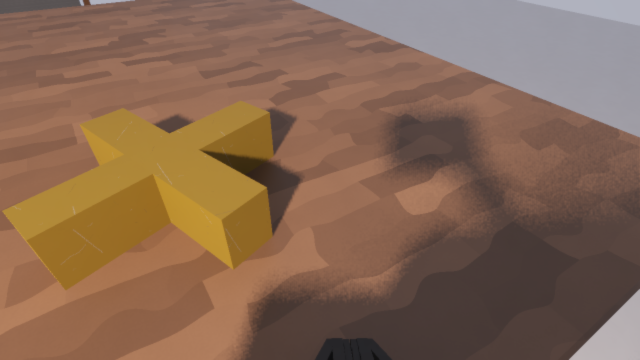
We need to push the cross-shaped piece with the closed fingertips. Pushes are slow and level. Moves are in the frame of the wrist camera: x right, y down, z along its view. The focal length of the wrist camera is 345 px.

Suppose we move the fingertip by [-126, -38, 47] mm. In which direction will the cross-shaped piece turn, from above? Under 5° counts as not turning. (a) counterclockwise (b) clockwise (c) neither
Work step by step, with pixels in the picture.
The push goes from [349, 349] to [63, 214].
In the picture, it goes mostly left.
The center of mass is at [170, 177]. Projected to the push's height, it's at [173, 186].
The push's line passes below the center of mass.
Pushing left, below the center of mass, turns it clockwise.
Answer: b
